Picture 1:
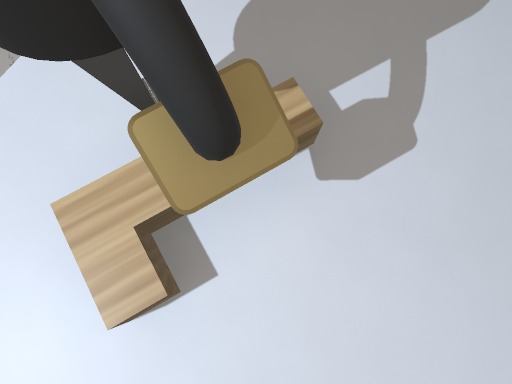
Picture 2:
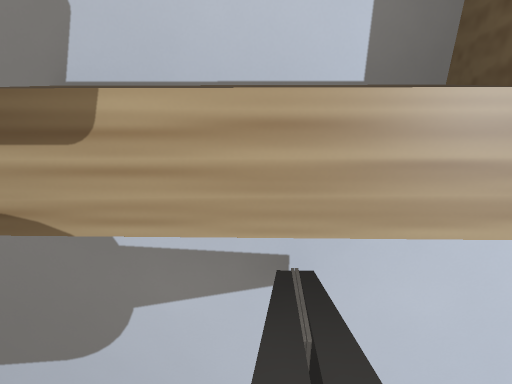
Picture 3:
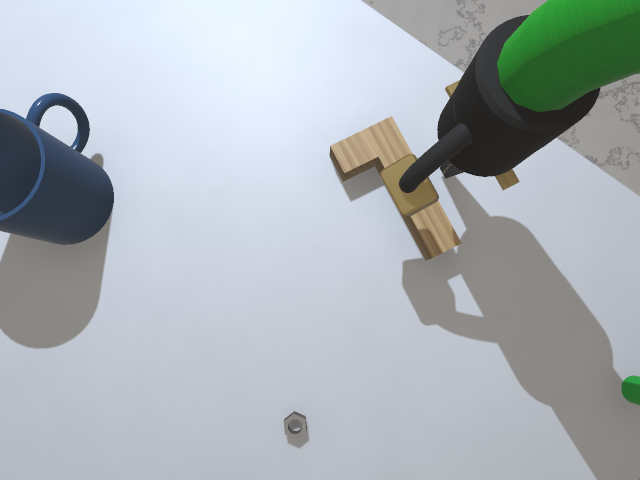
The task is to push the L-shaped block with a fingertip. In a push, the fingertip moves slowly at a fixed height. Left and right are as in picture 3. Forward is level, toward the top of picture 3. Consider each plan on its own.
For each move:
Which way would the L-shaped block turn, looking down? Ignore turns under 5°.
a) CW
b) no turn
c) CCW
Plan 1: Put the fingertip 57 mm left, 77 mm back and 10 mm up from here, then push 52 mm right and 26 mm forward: c
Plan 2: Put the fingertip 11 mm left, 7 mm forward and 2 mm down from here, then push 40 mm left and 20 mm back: b
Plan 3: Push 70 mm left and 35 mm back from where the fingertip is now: a
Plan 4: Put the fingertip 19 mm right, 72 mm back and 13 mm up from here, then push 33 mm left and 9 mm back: a
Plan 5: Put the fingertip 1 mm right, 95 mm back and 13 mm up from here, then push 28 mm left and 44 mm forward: b
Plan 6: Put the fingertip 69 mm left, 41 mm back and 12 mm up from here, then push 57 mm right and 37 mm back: c
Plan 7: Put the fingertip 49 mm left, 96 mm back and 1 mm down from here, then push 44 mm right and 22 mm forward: c
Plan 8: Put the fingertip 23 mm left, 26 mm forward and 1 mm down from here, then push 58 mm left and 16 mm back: c
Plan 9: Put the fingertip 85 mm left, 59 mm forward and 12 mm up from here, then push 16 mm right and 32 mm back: b
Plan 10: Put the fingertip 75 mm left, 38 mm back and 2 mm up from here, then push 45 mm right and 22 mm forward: c
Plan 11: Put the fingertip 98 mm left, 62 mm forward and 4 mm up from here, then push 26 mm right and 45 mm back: b
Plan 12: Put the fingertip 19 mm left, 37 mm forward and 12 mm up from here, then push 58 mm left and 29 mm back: c
